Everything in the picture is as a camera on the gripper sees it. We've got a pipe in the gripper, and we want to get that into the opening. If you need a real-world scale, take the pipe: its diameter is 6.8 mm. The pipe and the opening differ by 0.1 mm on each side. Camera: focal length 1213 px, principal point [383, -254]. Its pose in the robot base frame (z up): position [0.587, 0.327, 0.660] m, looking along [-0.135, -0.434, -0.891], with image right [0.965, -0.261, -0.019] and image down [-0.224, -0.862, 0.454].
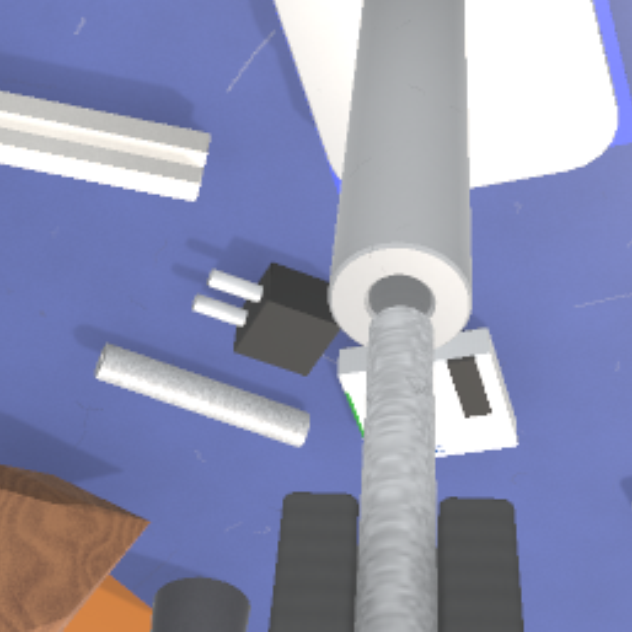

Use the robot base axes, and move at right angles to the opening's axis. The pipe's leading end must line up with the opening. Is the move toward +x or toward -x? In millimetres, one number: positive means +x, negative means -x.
-1.2
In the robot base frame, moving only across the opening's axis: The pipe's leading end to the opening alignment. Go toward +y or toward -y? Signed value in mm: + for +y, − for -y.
-3.2
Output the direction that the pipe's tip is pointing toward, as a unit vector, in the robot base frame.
[-0.02, -0.11, -0.99]
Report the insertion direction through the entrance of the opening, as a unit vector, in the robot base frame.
[0.00, -0.12, -0.99]
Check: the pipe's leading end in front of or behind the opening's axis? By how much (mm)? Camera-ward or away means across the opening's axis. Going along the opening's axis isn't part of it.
3.4 mm in front
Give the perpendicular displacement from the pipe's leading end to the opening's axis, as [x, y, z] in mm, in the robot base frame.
[-1.2, -3.2, 0.4]
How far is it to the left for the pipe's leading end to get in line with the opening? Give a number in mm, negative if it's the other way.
0.3
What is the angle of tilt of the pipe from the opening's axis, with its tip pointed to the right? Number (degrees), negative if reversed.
-1.3
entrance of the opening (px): [399, 302]
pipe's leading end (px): [401, 331]
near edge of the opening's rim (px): [401, 277]
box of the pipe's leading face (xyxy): [369, 306, 433, 355]
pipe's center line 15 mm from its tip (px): [399, 461]
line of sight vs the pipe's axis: 46.3 degrees
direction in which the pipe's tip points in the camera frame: [0.03, -0.35, 0.94]
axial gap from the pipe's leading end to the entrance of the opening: 7.2 mm
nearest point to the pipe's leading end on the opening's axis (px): [397, 355]
